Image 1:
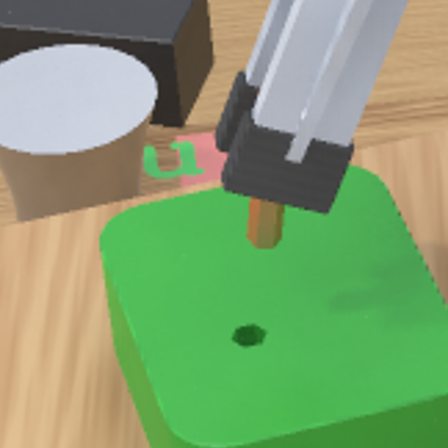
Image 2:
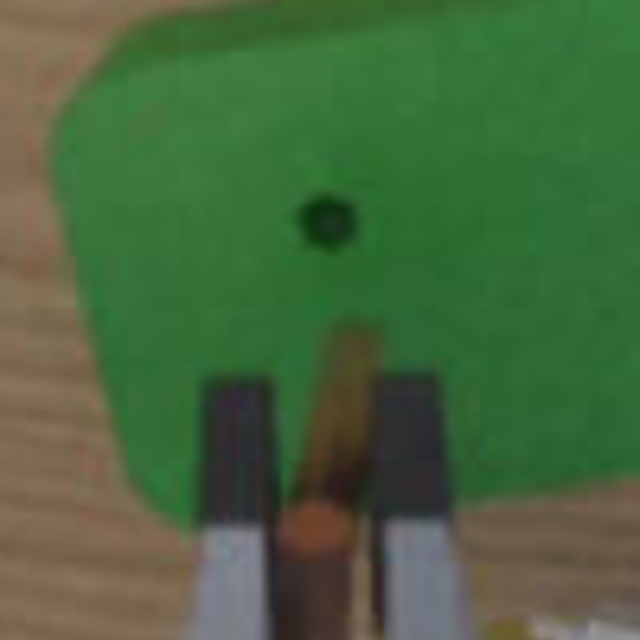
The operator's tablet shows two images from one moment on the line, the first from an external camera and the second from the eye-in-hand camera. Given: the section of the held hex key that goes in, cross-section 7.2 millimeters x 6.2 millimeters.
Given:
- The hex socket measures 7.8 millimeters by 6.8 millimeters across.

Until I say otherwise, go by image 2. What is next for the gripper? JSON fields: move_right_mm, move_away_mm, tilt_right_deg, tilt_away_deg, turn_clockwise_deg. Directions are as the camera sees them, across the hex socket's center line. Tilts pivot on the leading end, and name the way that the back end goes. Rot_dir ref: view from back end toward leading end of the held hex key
{"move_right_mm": -4.1, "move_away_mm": -4.8, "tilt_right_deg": 4, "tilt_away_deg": -8, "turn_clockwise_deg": -13}
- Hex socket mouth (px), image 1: (249, 335)
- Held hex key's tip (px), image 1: (263, 239)
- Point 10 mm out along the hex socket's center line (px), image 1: (245, 298)
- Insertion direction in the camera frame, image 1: [0.02, 0.76, 0.65]
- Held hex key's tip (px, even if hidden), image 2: (356, 340)
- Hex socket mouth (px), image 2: (328, 223)
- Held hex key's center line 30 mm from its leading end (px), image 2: (321, 522)
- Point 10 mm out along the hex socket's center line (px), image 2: (324, 254)
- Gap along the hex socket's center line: 21.8 mm
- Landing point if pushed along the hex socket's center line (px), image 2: (360, 263)
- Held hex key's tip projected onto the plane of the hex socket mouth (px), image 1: (272, 321)
